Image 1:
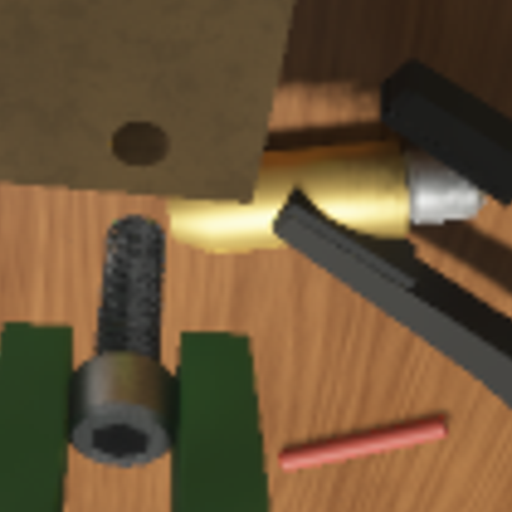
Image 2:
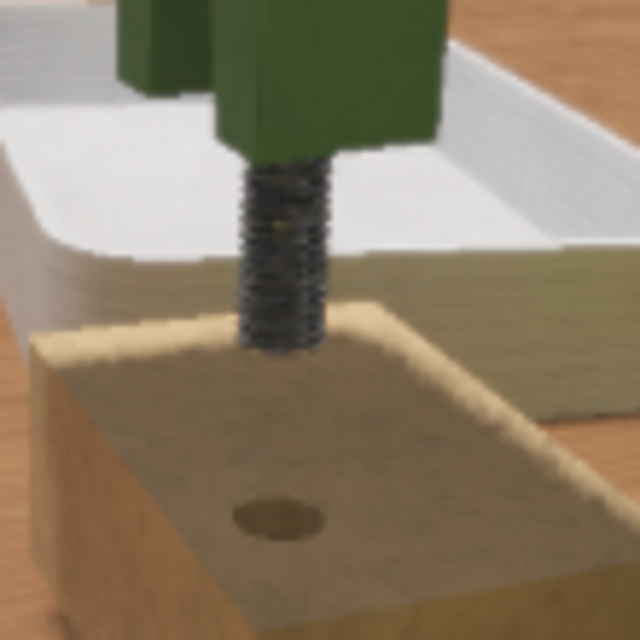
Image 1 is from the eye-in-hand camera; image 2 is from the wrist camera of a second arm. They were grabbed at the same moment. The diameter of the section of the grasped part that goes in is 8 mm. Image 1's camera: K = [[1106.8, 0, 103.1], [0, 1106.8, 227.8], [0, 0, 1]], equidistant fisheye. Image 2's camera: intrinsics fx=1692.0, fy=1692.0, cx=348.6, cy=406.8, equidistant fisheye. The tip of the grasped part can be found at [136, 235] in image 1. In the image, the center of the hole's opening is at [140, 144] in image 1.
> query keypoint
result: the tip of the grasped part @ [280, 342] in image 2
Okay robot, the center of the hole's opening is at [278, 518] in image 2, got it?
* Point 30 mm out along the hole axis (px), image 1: [133, 303]
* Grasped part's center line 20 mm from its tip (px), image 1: [127, 355]
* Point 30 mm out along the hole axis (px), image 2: [299, 197]
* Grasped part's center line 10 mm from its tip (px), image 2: [284, 230]
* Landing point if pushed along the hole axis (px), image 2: [269, 520]
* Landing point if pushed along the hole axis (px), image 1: [140, 149]
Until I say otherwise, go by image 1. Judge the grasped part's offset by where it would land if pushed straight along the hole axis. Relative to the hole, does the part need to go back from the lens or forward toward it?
Forward toward the lens, 0.9 mm.
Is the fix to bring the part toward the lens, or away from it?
Toward the lens, 0.9 mm.
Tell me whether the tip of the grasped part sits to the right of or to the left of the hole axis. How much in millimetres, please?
0.1 mm left
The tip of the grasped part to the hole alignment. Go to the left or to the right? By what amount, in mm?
0.1 mm right
